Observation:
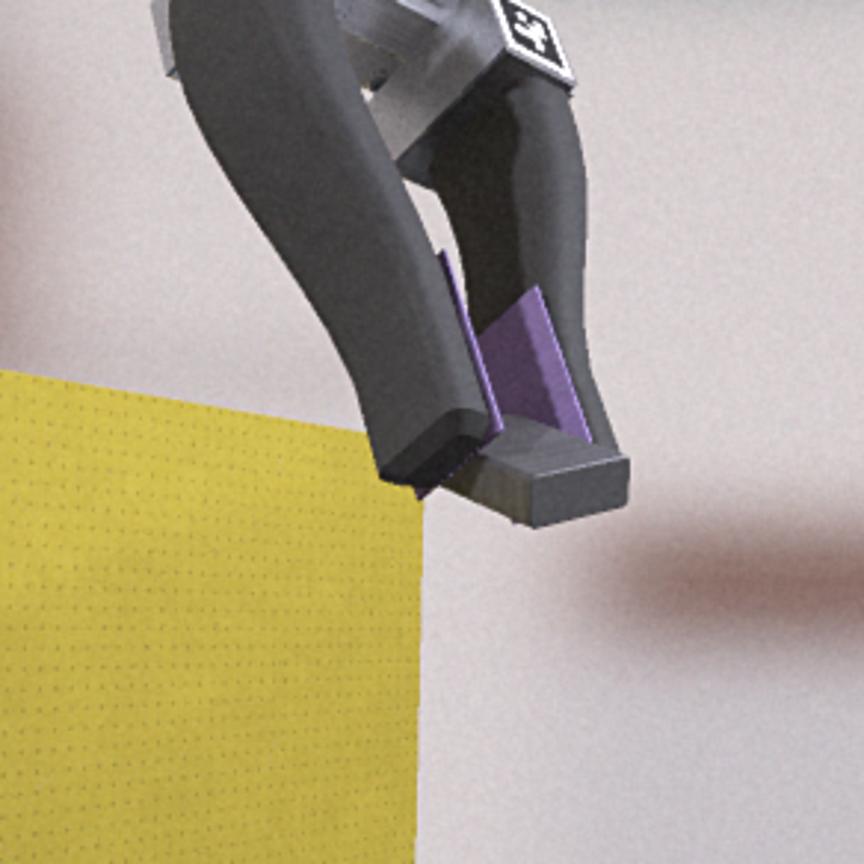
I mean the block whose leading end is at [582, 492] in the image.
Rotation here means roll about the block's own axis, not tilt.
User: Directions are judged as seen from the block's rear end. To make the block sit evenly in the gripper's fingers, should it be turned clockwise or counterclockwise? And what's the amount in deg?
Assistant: 23 degrees counterclockwise
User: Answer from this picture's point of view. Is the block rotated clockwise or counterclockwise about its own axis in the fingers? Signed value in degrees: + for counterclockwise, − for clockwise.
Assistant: 23
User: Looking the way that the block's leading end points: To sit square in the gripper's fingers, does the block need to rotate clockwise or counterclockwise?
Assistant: Counterclockwise
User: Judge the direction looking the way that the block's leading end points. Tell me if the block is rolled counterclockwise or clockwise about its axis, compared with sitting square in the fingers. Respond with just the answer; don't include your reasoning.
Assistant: Clockwise
